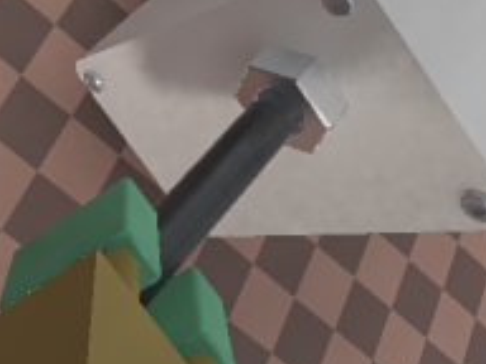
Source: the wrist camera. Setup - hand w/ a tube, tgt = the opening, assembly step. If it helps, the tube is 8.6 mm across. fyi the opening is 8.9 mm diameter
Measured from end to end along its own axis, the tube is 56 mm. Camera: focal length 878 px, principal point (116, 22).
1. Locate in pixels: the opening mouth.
(279, 111)
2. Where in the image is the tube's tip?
(269, 121)
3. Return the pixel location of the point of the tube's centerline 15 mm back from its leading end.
(216, 181)
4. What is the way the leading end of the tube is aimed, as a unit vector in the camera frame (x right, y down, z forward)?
[0.64, -0.56, 0.53]
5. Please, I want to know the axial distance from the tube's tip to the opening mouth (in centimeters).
0.22
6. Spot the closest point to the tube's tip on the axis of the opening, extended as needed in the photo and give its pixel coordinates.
(271, 119)
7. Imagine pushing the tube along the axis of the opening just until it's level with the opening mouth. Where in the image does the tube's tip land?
(276, 113)
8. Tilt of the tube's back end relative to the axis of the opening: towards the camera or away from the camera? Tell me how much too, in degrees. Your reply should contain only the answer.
0°
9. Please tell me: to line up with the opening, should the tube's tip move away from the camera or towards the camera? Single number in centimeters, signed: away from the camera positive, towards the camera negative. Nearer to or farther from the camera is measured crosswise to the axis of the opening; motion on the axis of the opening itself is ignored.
-0.07
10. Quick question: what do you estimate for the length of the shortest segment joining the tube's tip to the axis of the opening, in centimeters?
0.07
